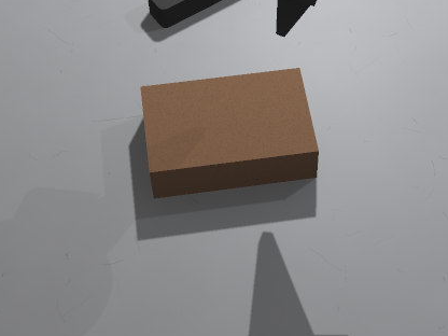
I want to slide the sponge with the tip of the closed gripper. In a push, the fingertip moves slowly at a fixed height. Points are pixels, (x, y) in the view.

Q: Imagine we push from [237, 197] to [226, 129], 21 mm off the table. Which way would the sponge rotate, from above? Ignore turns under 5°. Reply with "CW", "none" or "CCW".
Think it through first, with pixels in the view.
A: In the view, it goes mostly up.
The center of mass is at [228, 131]. Projected to the push's height, it's at [227, 126].
The push's line passes through the center of mass.
Pushing up, through the center of mass, slides it with almost no turn.
Answer: none
